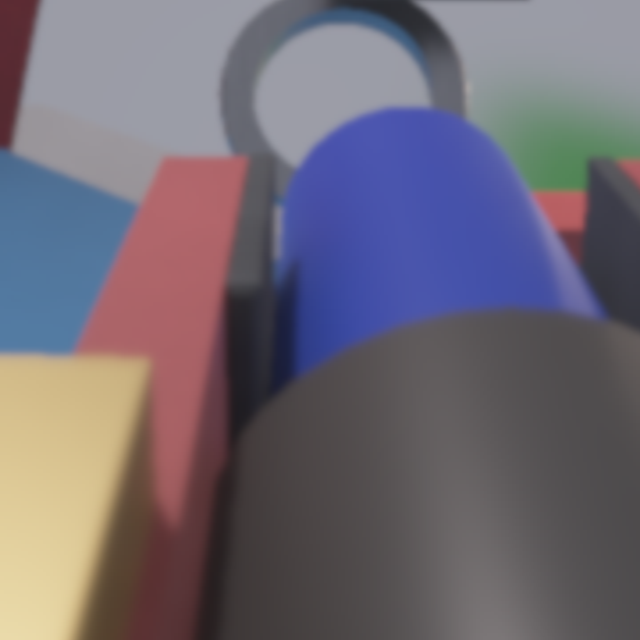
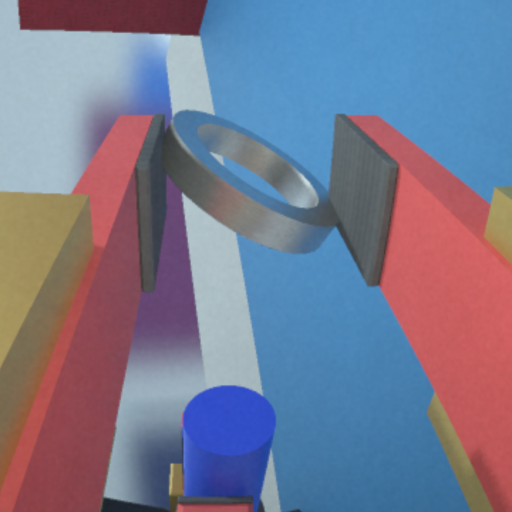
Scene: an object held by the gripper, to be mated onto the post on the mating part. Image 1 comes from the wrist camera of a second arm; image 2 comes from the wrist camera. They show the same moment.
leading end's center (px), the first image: (344, 93)
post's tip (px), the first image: (405, 228)
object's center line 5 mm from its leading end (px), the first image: (343, 103)
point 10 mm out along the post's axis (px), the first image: (398, 200)
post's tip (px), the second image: (229, 418)
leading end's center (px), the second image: (242, 190)
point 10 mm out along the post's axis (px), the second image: (231, 396)
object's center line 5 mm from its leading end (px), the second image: (255, 170)
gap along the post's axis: 69.0 mm
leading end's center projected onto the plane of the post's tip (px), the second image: (229, 406)
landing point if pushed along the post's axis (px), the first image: (363, 228)

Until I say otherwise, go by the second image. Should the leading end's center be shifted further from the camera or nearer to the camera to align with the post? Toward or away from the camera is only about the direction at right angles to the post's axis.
nearer

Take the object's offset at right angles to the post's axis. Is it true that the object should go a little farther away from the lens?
No

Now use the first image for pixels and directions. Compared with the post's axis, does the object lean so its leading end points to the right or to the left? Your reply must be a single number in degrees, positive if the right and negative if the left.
6

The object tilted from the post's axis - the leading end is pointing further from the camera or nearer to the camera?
nearer

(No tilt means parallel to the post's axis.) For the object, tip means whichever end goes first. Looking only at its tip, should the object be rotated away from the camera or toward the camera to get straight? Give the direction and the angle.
Away from the camera, 29°
